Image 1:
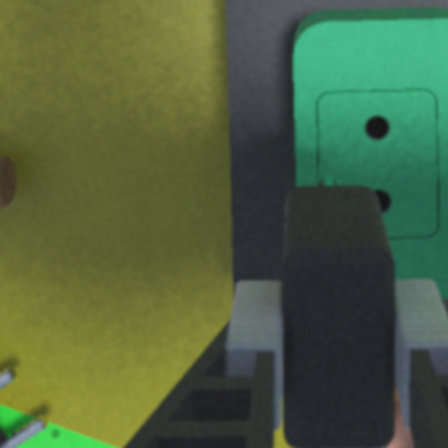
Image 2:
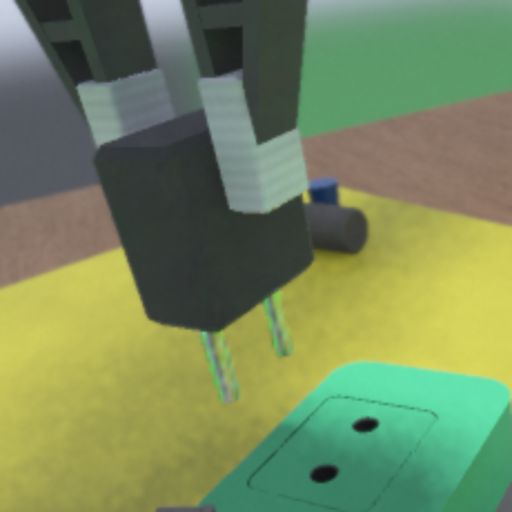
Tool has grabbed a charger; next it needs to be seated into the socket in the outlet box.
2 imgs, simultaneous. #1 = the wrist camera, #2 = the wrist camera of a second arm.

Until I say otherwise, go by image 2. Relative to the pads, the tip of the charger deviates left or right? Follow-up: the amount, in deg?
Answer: 0°

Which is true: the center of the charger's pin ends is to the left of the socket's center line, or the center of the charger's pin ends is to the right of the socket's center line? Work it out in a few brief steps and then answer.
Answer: Tip at (258, 375), socket at (345, 447)
Gap along the axis ≈ 20.9 mm
Pushed straight in, it lands at (279, 454)
Its miss has a component of 65.6 px left
Scale that way ≈ 4.47 px/mm
Offset = 65.6 / 4.47 = 14.7 mm
=> left

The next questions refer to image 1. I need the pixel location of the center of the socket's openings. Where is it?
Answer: (378, 164)

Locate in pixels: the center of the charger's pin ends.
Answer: (328, 226)

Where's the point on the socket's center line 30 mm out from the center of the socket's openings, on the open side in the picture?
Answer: (392, 211)

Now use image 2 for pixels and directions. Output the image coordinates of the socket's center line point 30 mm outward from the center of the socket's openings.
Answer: (321, 328)

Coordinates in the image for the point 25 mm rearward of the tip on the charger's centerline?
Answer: (228, 262)

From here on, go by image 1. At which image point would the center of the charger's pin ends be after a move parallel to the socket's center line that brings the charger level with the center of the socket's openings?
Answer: (325, 192)
